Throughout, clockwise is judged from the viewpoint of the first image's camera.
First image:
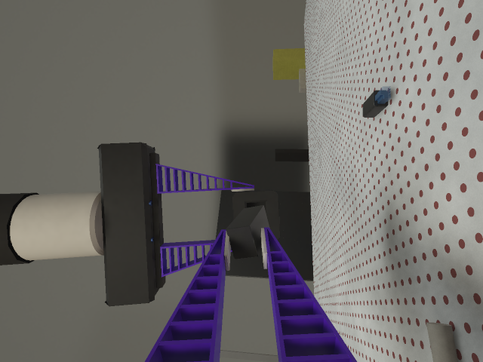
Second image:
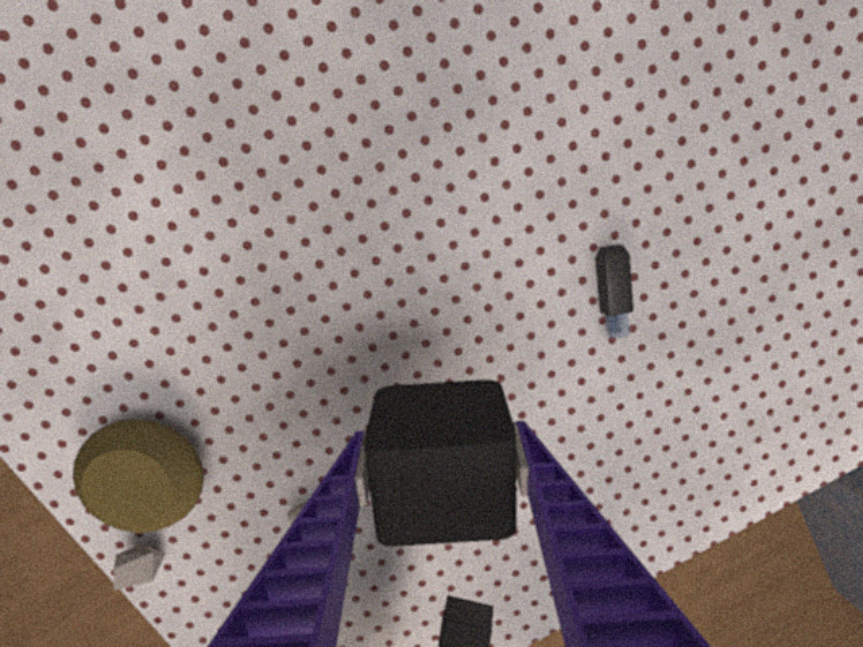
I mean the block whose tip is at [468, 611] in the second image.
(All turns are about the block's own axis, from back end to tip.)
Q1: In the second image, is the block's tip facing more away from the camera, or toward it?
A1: Toward
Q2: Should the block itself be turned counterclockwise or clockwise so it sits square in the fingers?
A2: Clockwise
